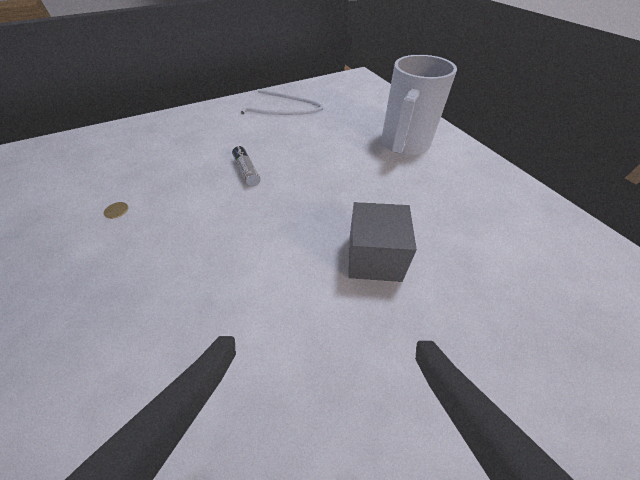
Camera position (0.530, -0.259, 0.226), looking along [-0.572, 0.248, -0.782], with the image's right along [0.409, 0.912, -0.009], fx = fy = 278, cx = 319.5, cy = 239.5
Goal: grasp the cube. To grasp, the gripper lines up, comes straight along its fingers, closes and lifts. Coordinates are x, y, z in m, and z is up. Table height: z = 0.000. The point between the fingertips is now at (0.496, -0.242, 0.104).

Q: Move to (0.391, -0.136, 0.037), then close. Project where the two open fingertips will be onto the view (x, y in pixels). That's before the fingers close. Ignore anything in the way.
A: (339, 216) and (422, 217)

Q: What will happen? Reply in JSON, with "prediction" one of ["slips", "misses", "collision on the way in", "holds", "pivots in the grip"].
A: {"prediction": "holds"}

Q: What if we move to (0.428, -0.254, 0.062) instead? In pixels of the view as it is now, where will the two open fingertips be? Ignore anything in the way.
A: (210, 279) and (324, 282)

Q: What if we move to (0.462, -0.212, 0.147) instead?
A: (264, 201) and (456, 204)

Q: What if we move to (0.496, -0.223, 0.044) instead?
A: (290, 364) and (416, 368)

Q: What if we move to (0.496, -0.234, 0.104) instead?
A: (255, 338) and (432, 342)
